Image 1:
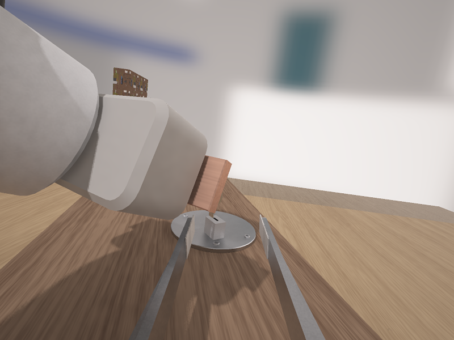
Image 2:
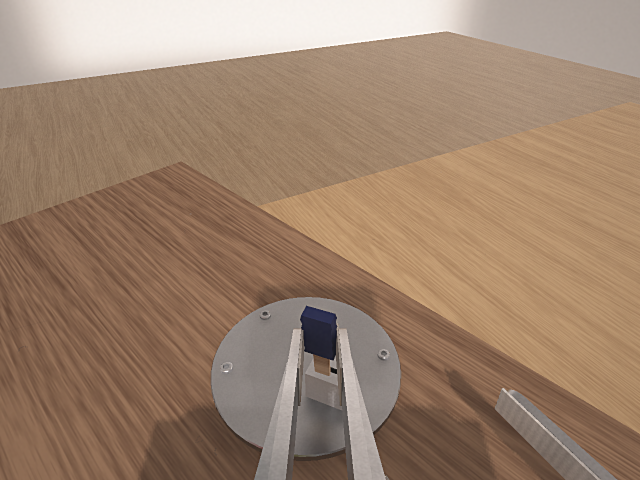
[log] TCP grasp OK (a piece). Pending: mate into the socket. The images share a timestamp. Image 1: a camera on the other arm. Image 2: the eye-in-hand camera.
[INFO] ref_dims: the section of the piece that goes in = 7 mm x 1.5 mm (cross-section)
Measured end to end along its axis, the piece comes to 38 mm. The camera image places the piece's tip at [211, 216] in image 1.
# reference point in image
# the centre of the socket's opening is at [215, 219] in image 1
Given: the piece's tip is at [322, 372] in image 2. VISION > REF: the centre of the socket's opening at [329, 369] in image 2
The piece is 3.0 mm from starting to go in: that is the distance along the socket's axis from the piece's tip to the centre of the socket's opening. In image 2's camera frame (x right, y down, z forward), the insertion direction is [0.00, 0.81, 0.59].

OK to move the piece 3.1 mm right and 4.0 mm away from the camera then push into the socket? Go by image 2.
Not yet. Tilt the piece's tail end 3° right and 4° away from the camera, pivoting on its tip. Then make that move, and guide it straight in.
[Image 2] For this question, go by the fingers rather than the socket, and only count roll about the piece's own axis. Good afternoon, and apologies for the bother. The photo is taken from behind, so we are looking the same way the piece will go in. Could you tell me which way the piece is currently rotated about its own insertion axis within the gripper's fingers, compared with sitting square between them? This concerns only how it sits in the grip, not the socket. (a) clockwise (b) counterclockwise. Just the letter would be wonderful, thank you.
a
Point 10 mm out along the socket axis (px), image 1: [217, 209]
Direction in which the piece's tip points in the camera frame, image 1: [-0.05, 0.97, 0.23]
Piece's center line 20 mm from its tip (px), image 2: [320, 343]
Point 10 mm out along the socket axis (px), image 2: [330, 354]
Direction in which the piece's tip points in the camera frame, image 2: [0.05, 0.76, 0.65]
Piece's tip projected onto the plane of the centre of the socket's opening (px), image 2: [322, 377]
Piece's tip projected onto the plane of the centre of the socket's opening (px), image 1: [210, 219]
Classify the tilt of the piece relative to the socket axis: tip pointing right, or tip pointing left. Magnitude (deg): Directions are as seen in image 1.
5° right
